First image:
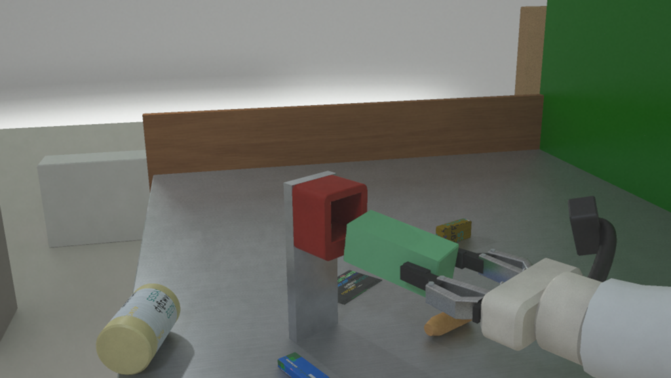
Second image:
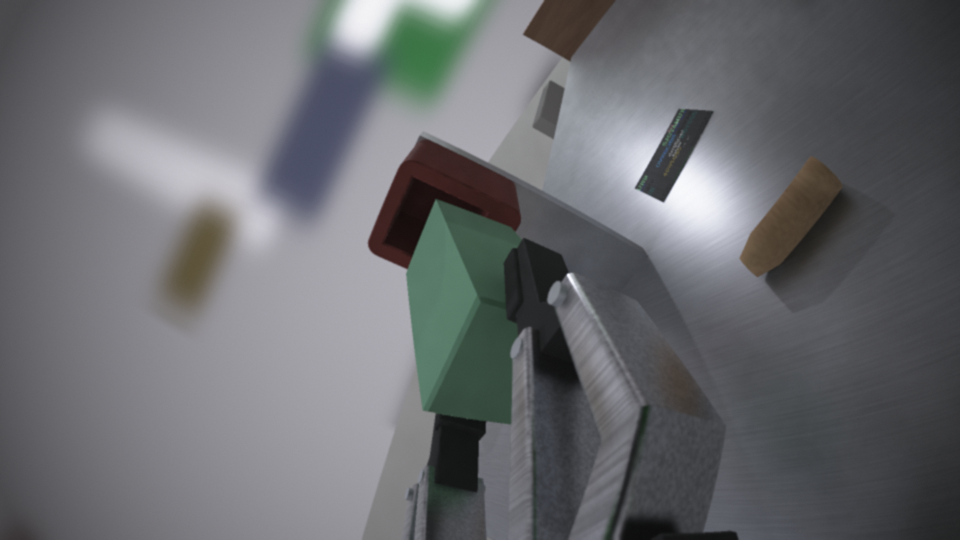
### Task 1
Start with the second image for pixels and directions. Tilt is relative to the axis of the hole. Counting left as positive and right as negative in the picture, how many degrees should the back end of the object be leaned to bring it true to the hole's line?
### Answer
12°

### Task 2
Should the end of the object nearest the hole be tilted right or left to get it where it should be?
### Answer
right

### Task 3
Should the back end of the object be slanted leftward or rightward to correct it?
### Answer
It should be slanted leftward.

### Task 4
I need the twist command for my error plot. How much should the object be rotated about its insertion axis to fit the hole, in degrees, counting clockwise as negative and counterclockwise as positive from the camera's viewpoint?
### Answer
-2°

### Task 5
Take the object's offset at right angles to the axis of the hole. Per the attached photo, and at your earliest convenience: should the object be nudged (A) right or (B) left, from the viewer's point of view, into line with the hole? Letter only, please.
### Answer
B

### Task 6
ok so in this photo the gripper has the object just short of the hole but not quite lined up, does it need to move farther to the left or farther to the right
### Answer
farther to the left

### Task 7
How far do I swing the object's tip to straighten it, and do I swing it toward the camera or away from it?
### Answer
9°, toward the camera

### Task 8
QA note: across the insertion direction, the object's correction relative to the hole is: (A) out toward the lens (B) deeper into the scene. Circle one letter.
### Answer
A

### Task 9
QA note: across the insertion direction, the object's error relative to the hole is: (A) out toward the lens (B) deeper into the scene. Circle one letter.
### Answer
B
